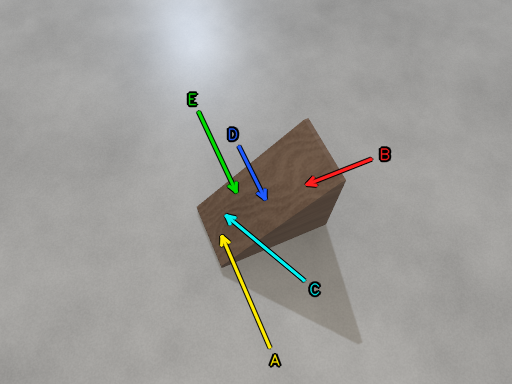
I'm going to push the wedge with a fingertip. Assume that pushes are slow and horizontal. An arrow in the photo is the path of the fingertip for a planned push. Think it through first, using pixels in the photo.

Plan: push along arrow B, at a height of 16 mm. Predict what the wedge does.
Center of mass: (278, 197)
Path: (371, 159) to (307, 184)
The line of the push goes through the center of mass.
That leaves almost no lever to turn it.
Answer: It slides along with almost no turn.
